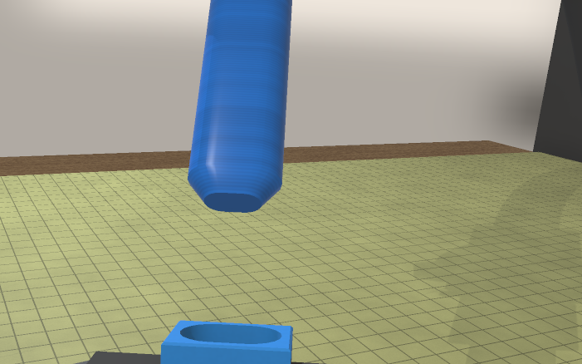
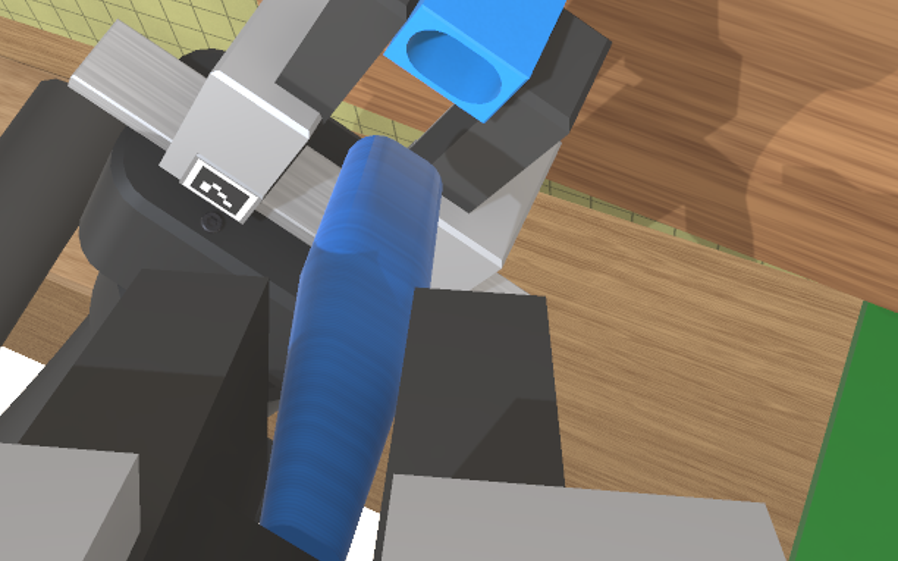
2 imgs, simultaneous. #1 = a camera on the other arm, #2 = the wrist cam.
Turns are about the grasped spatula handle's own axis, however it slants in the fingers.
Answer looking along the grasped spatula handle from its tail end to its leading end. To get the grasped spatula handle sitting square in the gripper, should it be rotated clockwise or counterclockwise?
counterclockwise
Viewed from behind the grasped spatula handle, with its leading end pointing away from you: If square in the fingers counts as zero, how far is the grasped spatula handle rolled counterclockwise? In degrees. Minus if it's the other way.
-30.5
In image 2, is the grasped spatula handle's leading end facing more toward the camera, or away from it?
away
